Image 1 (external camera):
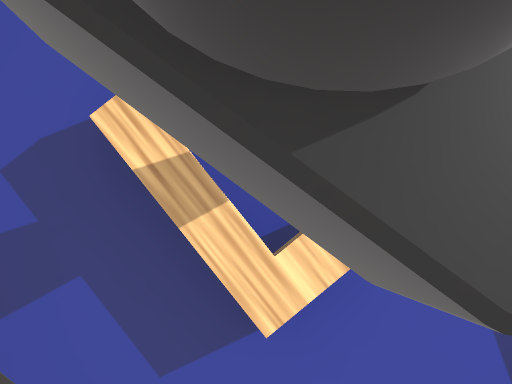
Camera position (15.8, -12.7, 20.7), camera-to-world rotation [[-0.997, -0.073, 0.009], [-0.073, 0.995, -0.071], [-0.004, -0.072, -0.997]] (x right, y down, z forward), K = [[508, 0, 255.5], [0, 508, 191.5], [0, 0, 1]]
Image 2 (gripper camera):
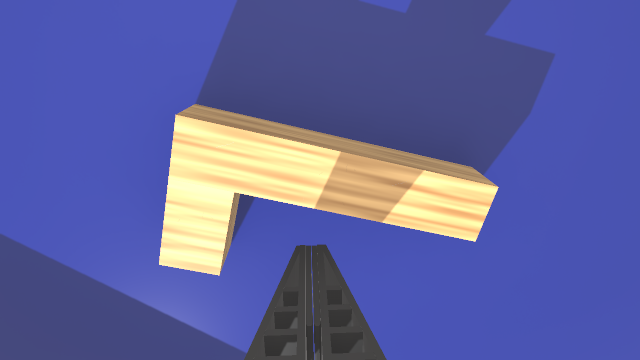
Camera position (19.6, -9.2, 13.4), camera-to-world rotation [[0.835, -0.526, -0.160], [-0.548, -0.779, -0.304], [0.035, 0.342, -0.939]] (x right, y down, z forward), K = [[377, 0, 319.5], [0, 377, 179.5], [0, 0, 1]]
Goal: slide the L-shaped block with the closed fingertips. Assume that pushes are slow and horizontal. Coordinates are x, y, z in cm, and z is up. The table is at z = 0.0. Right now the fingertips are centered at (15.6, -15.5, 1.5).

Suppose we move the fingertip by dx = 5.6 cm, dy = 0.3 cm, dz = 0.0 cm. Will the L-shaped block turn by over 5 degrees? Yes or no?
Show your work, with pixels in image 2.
The push goes from (311, 260) to (444, 171).
In image 2, it goes mostly right.
The center of mass is at (303, 182). Projected to the push's height, it's at (302, 187).
The push's line passes below the center of mass.
Pushing right, below the center of mass, turns it counterclockwise.
Answer: Yes

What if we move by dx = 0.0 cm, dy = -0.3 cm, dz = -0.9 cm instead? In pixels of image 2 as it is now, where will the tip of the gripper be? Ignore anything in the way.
(315, 254)

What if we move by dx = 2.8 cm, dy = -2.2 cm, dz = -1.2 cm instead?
(399, 248)
